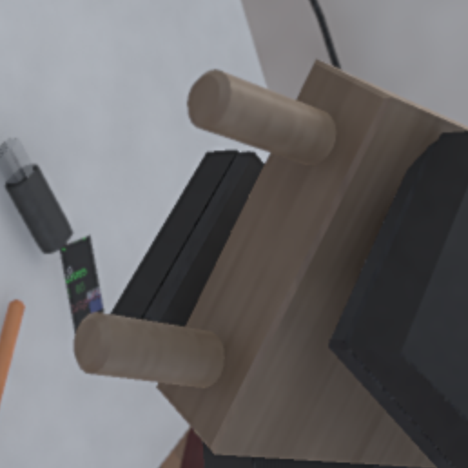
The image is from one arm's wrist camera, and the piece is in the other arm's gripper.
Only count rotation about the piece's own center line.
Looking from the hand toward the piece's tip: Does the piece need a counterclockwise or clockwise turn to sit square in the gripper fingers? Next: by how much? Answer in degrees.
clockwise, 27 deg
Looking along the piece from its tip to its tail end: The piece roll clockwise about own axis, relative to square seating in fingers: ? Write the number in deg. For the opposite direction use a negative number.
27
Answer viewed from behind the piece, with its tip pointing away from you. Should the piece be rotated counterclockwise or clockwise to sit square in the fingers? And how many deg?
clockwise, 27 deg
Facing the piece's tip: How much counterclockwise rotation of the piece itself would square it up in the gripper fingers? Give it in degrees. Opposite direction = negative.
27
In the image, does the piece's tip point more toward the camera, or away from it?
toward
